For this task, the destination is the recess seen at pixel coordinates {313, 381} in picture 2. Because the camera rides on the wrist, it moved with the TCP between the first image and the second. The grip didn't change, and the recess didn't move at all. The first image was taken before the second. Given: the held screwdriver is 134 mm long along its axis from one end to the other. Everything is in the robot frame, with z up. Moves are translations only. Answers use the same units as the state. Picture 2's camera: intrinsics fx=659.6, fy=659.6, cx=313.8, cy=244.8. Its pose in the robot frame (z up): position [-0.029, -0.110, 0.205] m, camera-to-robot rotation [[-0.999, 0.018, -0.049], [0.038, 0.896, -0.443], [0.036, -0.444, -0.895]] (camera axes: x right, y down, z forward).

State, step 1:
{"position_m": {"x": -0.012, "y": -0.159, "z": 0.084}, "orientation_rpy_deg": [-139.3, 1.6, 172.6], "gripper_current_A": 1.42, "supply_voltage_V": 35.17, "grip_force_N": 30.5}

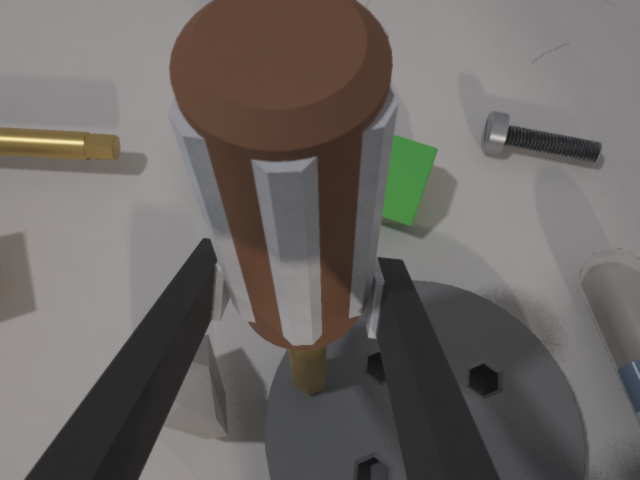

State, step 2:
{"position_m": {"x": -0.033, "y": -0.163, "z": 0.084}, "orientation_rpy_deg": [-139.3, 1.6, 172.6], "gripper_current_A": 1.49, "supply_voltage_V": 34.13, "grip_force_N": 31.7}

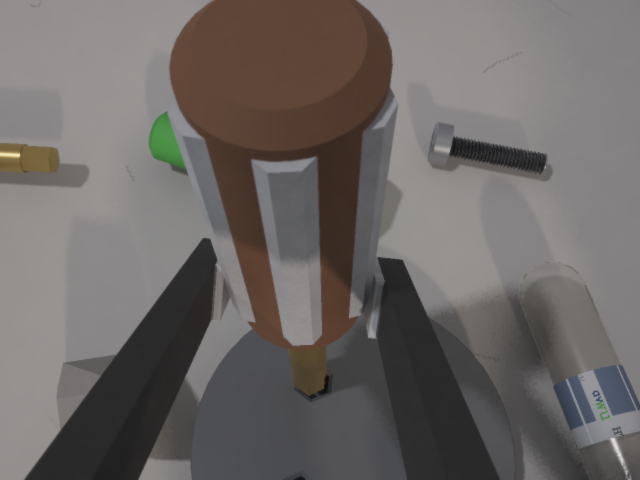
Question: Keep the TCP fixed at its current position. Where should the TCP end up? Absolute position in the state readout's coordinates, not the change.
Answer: {"x": -0.033, "y": -0.163, "z": 0.084}
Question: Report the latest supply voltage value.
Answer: 34.13 V
